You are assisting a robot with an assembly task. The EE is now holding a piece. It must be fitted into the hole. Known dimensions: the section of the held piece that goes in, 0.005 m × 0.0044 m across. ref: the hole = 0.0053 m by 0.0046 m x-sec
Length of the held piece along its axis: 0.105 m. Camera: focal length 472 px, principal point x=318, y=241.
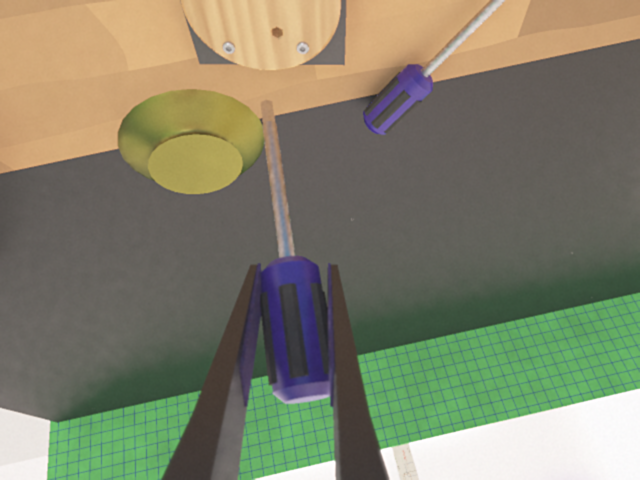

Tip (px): x=266, y=103
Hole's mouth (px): x=277, y=33
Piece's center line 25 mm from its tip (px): x=274, y=160
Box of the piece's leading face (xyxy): [260, 99, 272, 107]
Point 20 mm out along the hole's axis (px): x=272, y=67
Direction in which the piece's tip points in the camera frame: [-0.15, -0.90, 0.40]
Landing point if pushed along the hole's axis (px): x=275, y=30
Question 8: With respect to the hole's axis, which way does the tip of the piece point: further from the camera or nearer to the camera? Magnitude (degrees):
2.7 deg nearer
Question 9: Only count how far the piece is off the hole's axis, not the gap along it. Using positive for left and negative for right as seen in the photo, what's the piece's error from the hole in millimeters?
+1 mm
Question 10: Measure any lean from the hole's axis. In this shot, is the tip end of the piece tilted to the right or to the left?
It's tilted to the left.
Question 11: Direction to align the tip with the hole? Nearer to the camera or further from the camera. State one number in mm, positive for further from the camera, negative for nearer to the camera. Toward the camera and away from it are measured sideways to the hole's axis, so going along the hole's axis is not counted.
+1
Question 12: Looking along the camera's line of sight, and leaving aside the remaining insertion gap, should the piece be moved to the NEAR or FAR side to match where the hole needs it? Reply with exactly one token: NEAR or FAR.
FAR
